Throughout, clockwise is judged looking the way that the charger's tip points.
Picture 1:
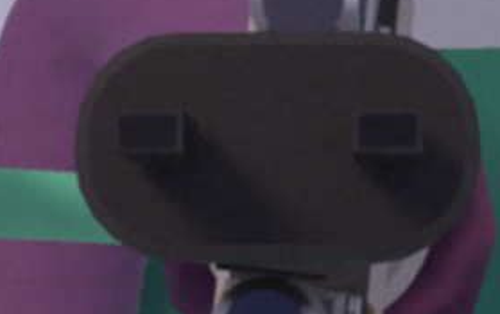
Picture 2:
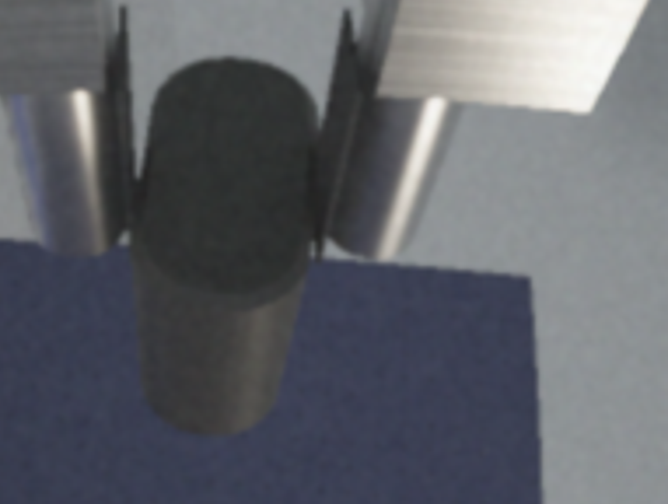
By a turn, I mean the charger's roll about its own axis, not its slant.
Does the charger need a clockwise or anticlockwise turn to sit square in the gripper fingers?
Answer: Anticlockwise
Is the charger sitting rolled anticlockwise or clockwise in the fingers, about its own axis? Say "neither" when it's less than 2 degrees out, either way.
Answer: Clockwise
